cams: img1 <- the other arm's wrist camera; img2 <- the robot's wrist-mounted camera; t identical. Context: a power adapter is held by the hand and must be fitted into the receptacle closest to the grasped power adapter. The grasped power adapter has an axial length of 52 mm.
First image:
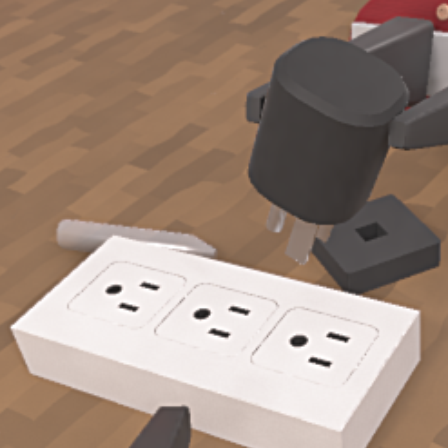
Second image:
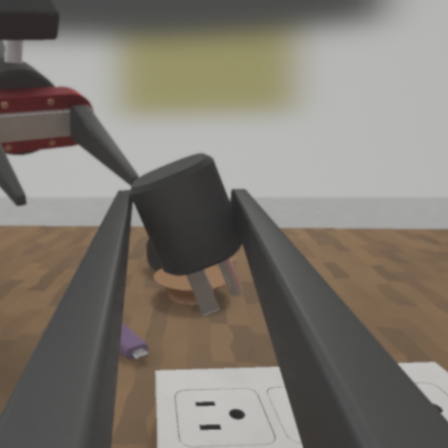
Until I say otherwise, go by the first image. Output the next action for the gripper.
Swing the power adapter's back end 19 deg to the left and 10 deg further from the camera, pivoting on its leading end. Shift the power adapter 3.3 mm to the right and 3.6 mm further from the camera. Then slide it straight in.
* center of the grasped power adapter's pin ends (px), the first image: (291, 238)
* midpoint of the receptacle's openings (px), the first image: (314, 345)
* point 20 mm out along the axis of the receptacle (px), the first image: (309, 295)
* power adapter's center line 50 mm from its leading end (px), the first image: (342, 83)
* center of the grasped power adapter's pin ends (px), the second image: (221, 298)
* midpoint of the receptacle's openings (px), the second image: (221, 414)
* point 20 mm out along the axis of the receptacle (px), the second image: (221, 364)
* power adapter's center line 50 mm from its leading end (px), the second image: (171, 175)
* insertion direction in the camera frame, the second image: [0.02, 0.99, 0.14]
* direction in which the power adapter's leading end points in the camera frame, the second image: [0.38, 0.91, 0.18]
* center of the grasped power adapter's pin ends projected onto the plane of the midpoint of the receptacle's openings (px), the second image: (221, 405)
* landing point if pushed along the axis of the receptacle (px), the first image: (305, 354)
